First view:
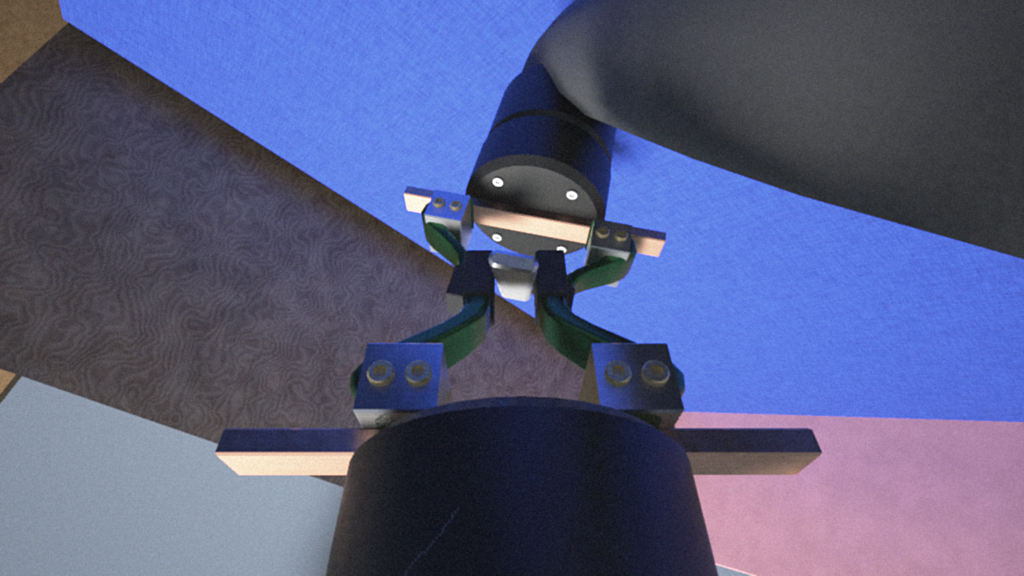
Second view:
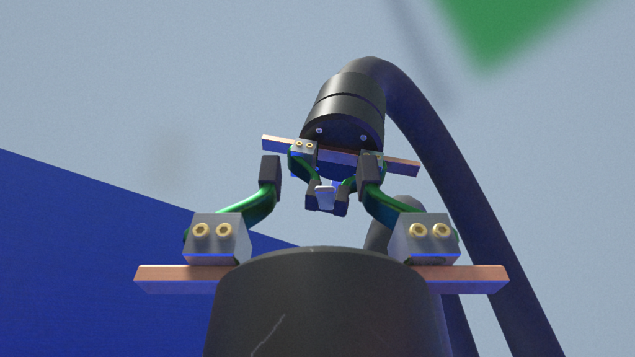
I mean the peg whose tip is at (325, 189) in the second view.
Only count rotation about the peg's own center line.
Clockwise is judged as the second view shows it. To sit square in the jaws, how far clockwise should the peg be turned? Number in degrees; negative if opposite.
11
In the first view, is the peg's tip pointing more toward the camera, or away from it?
away
